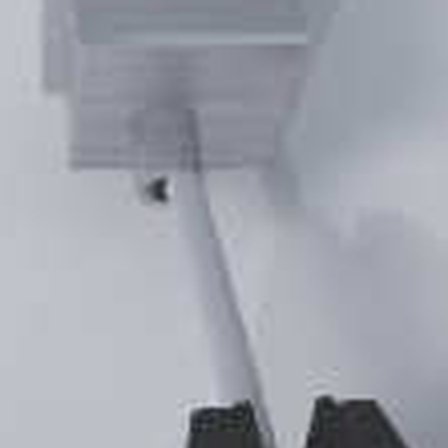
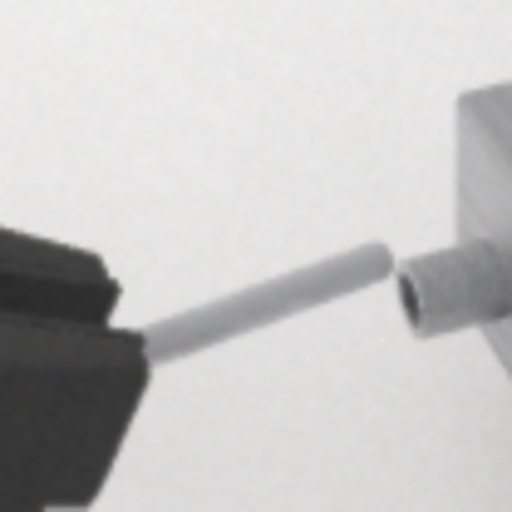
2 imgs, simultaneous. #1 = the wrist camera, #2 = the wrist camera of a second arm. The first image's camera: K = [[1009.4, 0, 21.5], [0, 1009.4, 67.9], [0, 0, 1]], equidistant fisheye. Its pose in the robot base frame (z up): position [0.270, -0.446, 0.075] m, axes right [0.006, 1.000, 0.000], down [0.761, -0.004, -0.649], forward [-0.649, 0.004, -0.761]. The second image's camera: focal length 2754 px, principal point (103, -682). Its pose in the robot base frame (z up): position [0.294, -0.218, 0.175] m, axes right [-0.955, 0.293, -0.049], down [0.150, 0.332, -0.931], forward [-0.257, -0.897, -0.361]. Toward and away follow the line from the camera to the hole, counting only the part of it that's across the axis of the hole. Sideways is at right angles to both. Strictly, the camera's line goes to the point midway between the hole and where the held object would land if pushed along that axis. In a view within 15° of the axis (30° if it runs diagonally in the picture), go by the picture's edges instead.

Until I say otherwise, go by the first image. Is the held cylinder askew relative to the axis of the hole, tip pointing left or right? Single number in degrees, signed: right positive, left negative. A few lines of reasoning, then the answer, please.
Tip at (180, 172)
20 mm back along its center line: (226, 338)
If it were straight, that would be at (199, 341)
The difference has a component of 27.4 px right
At about 10.24 px/mm, that's 27.4 / 10.24 = 2.7 mm
Its tail end leans asin(2.7 / 20) = 8° that way, so its tip points left
Final answer: -8

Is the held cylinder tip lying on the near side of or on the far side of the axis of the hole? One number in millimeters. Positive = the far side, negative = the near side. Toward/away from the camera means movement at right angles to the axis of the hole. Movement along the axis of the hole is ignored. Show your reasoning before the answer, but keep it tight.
The first image: tip at (180, 172), hole at (171, 189)
The second image: tip at (391, 255), hole at (410, 300)
Let g be the gap along the axis, d the offset away from the first image's camera, and s the offset to the right in the first image
s ≈ 1.2 mm
In the first image it looks -1.7 mm out along the axis: 0.84 g + 0.55 d = -1.7
In the second image it looks -4.5 mm across the axis (down is positive): 0.85 d + 0.53 s = -4.5
Solving: g = 1.9 mm, d = -6.0 mm
Final answer: -6.0
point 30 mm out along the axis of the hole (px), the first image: (195, 439)
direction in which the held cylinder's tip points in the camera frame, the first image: [-0.14, -0.76, 0.64]
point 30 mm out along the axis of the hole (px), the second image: (130, 373)
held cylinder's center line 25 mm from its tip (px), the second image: (170, 339)
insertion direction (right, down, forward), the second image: [0.95, -0.15, 0.26]
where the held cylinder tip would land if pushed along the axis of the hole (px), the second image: (409, 250)
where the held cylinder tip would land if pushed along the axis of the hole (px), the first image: (178, 157)

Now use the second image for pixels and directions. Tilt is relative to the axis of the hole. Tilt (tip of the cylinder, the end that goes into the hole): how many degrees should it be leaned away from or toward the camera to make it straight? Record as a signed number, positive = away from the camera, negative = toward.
-6°

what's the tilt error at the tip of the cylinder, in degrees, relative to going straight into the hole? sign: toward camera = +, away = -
-6°
